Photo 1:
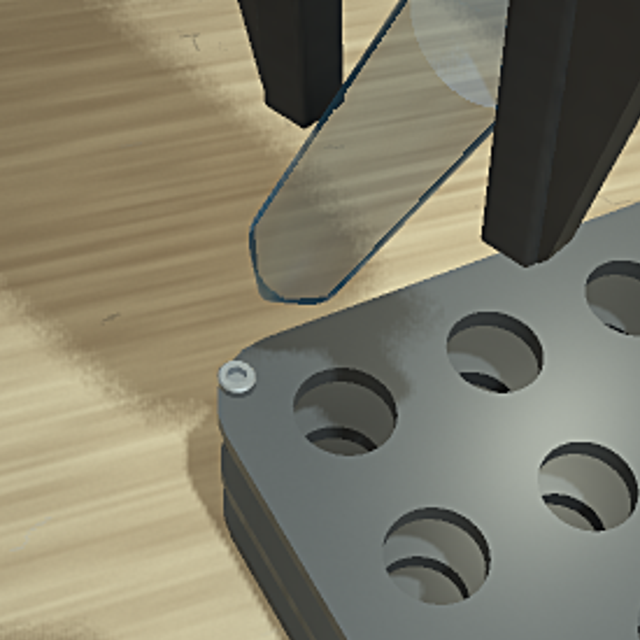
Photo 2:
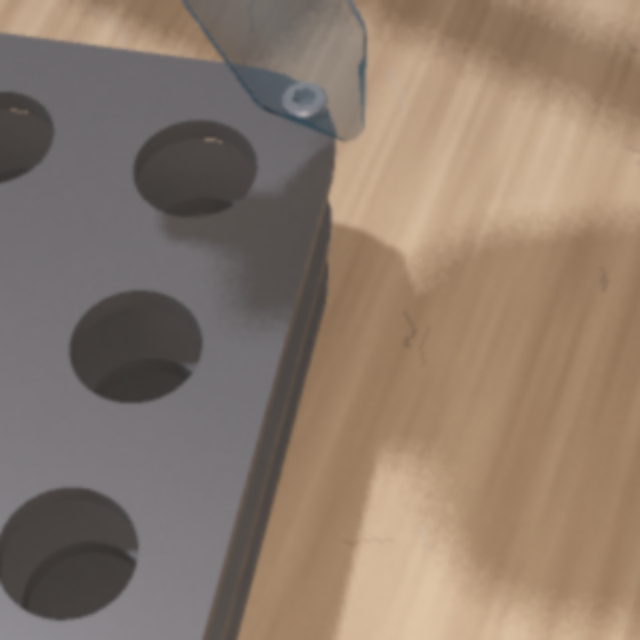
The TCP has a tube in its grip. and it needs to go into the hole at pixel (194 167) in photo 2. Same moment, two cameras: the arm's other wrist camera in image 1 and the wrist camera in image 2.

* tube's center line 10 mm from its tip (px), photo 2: [315, 73]
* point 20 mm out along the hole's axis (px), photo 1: [357, 315]

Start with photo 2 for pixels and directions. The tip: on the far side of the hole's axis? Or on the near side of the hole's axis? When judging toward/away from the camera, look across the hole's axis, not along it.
near side

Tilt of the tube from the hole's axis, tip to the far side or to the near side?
far side
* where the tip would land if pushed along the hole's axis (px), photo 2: [347, 171]

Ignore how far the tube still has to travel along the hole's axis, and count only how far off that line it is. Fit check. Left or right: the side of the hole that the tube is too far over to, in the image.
Right
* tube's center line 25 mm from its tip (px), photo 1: [335, 207]
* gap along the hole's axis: 7.2 mm
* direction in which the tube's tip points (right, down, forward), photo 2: [0.52, 0.35, 0.78]
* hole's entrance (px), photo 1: [345, 411]
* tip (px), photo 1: [269, 289]
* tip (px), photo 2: [350, 128]
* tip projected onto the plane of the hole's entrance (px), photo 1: [268, 324]

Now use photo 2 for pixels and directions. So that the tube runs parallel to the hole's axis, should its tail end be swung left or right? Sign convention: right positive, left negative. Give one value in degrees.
+25.4

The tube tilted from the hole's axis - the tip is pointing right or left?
right
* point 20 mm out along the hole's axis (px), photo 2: [183, 40]

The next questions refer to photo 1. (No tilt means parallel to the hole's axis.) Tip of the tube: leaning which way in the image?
Left

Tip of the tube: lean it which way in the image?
Right
